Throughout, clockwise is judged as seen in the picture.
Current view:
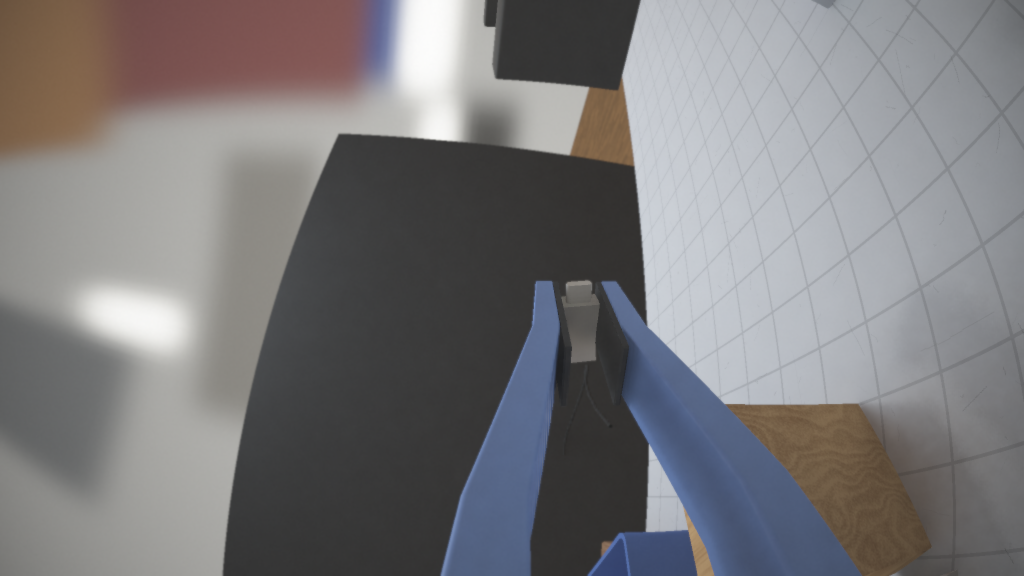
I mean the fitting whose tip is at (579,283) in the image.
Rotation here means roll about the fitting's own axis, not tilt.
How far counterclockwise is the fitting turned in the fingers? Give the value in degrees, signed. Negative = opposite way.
7
